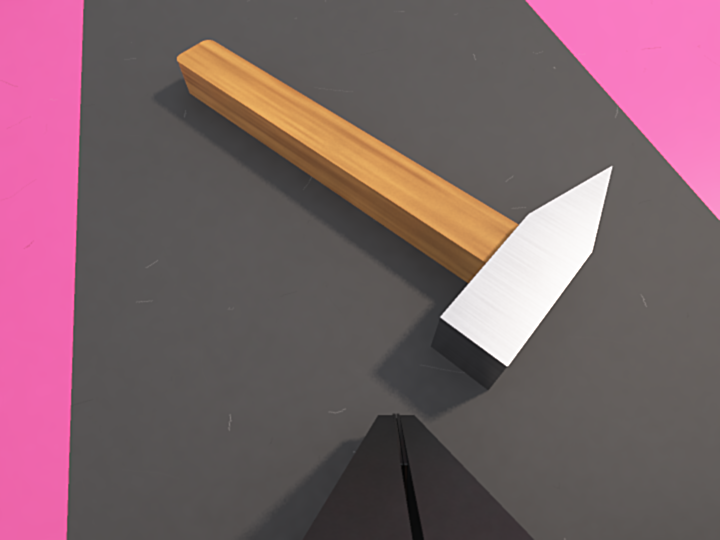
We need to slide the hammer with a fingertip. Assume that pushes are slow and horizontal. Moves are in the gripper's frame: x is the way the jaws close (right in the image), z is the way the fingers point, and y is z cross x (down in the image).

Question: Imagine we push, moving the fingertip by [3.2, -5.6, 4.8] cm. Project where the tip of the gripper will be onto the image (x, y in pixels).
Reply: [467, 250]

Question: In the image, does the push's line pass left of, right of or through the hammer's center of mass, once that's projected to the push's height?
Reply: Left of it

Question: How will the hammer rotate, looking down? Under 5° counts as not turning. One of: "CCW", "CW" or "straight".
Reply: CW

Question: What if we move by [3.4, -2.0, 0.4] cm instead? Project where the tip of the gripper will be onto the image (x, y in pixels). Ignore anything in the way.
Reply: [500, 374]

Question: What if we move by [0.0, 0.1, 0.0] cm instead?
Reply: [395, 442]

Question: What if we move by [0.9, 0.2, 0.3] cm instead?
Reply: [420, 438]
